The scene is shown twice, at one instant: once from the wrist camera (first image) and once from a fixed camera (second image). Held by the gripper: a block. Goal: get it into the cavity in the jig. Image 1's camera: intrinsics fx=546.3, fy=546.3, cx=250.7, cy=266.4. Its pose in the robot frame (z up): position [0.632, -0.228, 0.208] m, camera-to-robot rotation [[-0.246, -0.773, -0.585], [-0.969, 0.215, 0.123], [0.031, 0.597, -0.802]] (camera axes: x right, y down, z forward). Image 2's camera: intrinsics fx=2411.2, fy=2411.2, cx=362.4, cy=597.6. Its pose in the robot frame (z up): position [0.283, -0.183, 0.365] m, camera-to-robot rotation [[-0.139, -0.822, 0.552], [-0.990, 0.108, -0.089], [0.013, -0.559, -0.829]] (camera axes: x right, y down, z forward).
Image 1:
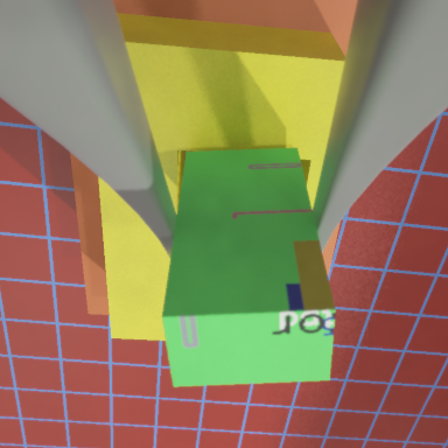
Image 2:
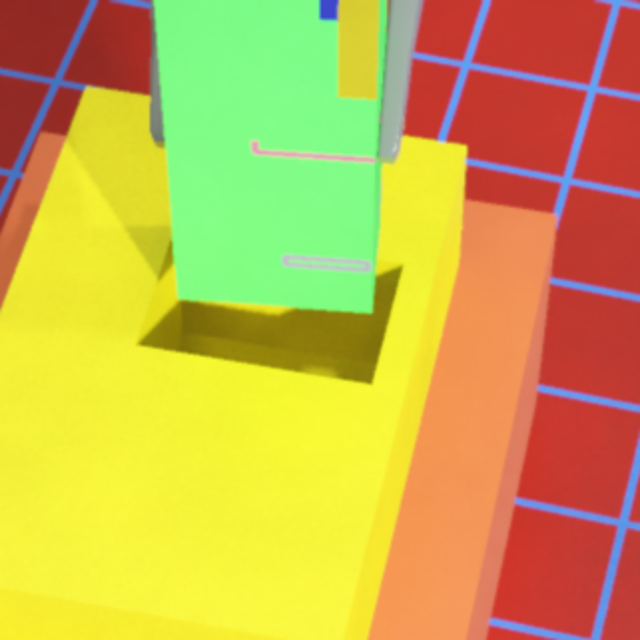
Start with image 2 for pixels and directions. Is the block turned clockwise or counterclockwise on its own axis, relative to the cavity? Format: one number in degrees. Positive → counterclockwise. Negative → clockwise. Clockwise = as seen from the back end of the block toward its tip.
7
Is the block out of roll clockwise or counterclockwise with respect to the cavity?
counterclockwise
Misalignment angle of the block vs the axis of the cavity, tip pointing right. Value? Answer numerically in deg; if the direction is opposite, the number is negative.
0
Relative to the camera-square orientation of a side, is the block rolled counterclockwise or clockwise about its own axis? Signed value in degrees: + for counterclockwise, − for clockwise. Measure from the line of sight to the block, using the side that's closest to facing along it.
-7
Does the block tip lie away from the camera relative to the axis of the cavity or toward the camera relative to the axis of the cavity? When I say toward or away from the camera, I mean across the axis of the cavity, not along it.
away
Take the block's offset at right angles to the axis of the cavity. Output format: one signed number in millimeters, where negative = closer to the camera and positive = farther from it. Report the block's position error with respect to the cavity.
7
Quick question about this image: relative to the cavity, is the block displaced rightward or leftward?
It's displaced rightward.
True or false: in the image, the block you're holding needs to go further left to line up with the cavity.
True
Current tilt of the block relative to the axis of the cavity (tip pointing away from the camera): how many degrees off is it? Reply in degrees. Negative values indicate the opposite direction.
0
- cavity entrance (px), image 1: x=241, y=195
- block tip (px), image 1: x=243, y=179
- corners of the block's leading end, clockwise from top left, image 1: x=186, y=151, x=297, y=147, x=296, y=205, x=192, y=209
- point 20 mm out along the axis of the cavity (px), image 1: x=242, y=229
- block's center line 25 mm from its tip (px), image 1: x=245, y=223
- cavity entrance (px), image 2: x=271, y=304
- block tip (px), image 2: x=280, y=262
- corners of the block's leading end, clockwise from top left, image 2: x=191, y=213, x=380, y=226, x=371, y=313, x=177, y=299
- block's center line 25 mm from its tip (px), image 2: x=277, y=157
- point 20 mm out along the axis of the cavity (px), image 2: x=269, y=222
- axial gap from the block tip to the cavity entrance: 3 mm
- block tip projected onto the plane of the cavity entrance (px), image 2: x=280, y=273
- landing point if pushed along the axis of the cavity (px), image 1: x=243, y=175
